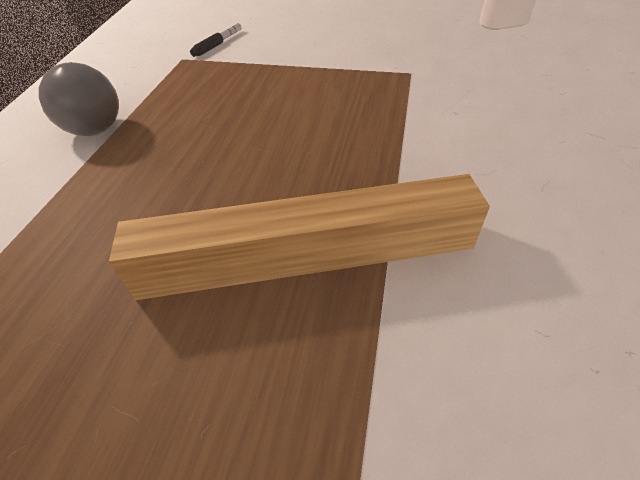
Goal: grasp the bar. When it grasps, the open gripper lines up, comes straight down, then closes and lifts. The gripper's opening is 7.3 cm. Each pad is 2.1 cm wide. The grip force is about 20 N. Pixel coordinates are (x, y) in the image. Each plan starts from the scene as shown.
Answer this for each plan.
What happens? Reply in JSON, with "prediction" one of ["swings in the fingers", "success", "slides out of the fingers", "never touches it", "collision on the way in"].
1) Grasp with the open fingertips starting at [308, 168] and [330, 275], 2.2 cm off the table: {"prediction": "slides out of the fingers"}
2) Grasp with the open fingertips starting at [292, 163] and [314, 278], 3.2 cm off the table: {"prediction": "never touches it"}
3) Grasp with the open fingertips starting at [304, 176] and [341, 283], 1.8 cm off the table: {"prediction": "success"}
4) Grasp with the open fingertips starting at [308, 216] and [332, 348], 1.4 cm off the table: {"prediction": "success"}
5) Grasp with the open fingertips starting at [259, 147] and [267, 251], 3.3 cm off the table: {"prediction": "never touches it"}
